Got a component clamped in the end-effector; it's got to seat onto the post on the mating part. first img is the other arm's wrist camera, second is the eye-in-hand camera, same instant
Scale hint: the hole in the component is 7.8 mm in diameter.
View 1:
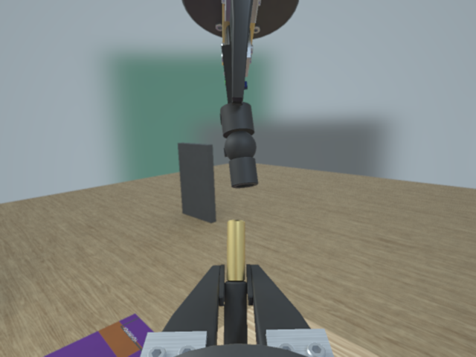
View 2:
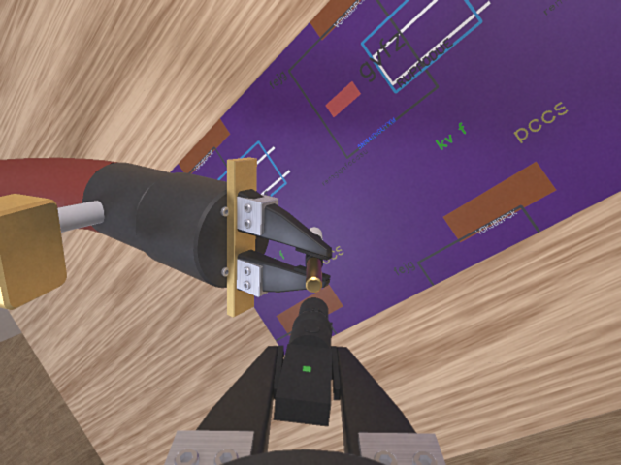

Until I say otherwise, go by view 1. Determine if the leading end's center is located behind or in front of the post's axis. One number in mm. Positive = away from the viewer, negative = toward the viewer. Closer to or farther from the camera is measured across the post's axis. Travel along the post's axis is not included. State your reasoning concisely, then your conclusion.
View 1: leading end at (245, 185), post at (236, 220)
View 2: leading end at (314, 310), post at (313, 285)
Let g be the gap along the axis, d the offset away from view 1's camera, and s the offset to the right in view 1
s ≈ 3.7 mm
In view 1 it looks 14.5 mm out along the axis: 0.99 g - 0.11 d = 14.5
In view 2 it looks 0.1 mm across the axis (right is positive): 1.0 d - 0.07 s = 0.1
Solving: g = 14.7 mm, d = 0.4 mm
Final answer: 0.4
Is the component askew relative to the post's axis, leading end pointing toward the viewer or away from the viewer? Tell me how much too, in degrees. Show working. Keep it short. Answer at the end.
Leading end at (245, 185)
50 mm back along its center line: (231, 77)
If it were straight, that would be at (244, 79)
The difference has a component of 3.3 px toward the viewer
At about 1.24 px/mm, that's 3.3 / 1.24 = 2.7 mm
Its back end leans asin(2.7 / 50) = 3° that way, so its leading end points away from the viewer
Final answer: 3° away
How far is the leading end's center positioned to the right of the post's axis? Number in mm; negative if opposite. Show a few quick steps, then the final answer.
Leading end at (245, 185), post at (236, 220)
Gap along the axis ≈ 14.6 mm
Pushed straight on, it lands at (245, 220)
Its miss has a component of 9.0 px to the right
Scale that way ≈ 2.46 px/mm
Offset = 9.0 / 2.46 = 3.7 mm
Final answer: 3.7
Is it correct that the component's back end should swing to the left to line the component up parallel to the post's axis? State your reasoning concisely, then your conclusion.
Leading end at (245, 185)
50 mm back along its center line: (231, 77)
If it were straight, that would be at (244, 79)
The difference has a component of 12.8 px to the left
At about 2.2 px/mm, that's 12.8 / 2.2 = 5.8 mm
Its back end leans asin(5.8 / 50) = 7° that way, so its leading end points to the right
Final answer: No
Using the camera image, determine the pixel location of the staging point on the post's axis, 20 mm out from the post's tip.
(236, 173)
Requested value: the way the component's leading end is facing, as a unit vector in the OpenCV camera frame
[0.11, 0.97, -0.19]
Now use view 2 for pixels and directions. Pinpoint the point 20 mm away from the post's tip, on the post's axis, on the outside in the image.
(313, 309)
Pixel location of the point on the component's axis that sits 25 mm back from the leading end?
(310, 340)
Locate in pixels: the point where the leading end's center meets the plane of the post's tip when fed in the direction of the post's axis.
(314, 293)
